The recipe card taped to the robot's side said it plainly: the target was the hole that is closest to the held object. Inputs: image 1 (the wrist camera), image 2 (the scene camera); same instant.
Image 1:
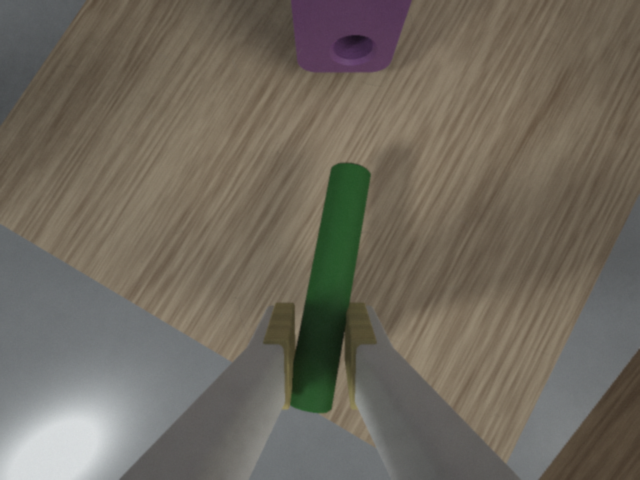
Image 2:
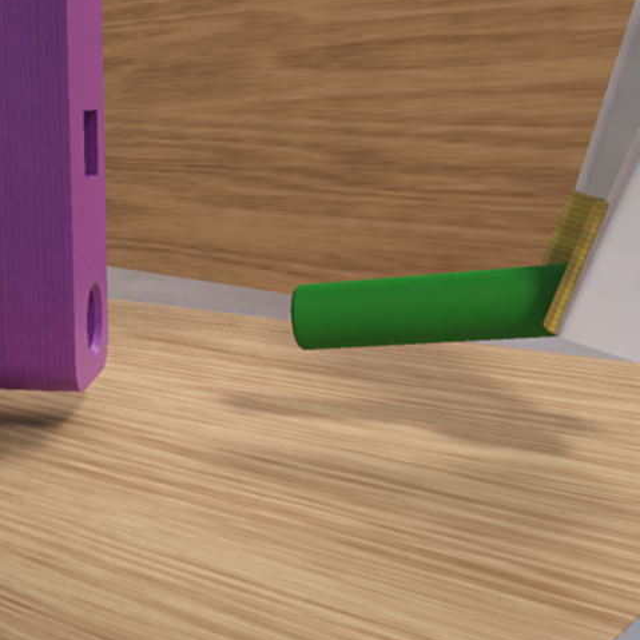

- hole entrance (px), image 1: (353, 51)
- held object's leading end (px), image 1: (351, 170)
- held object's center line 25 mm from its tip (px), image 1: (340, 228)
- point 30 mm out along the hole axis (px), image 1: (353, 118)
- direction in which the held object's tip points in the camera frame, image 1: [0.18, -0.96, 0.21]
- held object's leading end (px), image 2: (298, 317)
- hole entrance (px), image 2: (94, 319)
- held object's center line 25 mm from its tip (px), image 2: (401, 310)
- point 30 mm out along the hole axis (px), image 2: (208, 321)
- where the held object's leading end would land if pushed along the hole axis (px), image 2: (93, 314)
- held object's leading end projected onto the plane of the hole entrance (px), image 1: (350, 48)
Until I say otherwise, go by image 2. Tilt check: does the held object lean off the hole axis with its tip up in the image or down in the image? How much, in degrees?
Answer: 5° down
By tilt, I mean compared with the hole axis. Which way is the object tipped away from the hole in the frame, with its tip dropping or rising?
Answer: dropping
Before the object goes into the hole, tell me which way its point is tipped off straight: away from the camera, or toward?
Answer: Away
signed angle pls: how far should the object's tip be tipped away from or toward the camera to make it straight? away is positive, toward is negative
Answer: -12°
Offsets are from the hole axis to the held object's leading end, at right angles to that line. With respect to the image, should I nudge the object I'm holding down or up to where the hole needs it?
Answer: down
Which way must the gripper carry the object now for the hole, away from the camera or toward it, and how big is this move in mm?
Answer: Away from the camera, 1.7 mm.
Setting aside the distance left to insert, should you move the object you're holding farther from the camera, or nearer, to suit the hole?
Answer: Farther
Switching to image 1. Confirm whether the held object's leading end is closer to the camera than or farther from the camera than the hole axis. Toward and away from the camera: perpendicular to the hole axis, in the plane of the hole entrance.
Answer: closer
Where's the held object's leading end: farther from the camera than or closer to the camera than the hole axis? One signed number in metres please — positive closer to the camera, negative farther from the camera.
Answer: 0.0018
